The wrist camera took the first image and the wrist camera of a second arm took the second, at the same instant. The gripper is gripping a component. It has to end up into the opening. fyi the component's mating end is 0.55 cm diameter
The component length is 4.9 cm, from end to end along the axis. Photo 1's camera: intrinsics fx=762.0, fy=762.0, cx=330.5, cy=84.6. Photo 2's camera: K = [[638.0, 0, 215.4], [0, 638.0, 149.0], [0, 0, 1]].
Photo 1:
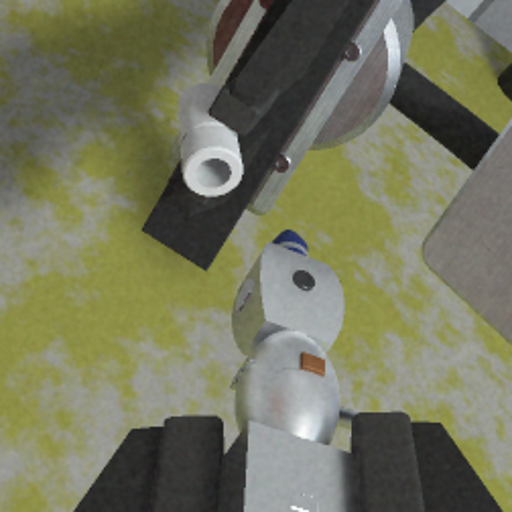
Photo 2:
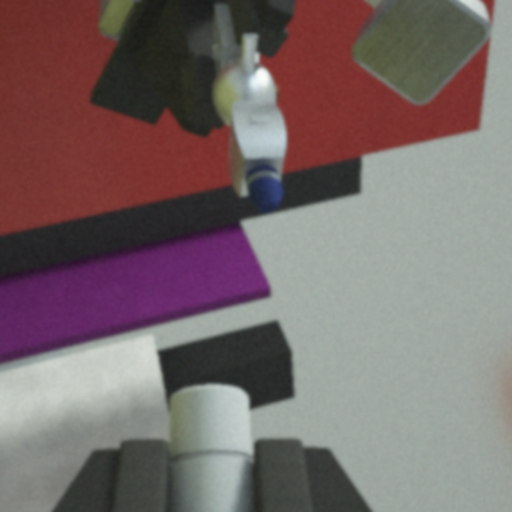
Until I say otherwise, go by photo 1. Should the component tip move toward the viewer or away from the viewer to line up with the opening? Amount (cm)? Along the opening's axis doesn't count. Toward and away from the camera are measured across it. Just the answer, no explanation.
Away, 0.54 cm
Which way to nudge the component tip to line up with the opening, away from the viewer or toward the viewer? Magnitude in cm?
Away, 0.54 cm
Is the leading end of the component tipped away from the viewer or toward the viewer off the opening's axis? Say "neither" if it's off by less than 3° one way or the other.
neither
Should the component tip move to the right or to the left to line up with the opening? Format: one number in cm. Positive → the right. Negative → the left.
-0.96
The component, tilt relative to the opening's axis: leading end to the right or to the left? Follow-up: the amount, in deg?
Right, 9°
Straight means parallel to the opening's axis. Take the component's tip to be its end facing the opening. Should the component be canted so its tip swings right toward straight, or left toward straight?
Left
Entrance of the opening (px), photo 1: [213, 173]
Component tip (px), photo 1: [288, 237]
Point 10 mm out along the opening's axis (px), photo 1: [218, 209]
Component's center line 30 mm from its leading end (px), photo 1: [287, 416]
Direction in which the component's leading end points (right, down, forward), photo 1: [-0.05, -0.47, 0.88]
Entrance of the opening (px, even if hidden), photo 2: [208, 396]
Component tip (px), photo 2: [268, 208]
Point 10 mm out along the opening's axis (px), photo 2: [206, 324]
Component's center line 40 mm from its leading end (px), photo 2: [235, 55]
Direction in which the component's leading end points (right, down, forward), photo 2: [0.10, 0.69, -0.71]
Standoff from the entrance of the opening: 2.65 cm
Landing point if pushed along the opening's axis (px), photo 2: [286, 383]
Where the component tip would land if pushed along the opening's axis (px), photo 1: [263, 137]
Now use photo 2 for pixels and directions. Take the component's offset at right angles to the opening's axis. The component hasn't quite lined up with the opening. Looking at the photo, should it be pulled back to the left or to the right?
It should be pulled back to the left.
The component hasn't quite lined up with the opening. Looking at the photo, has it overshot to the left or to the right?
It has overshot to the right.
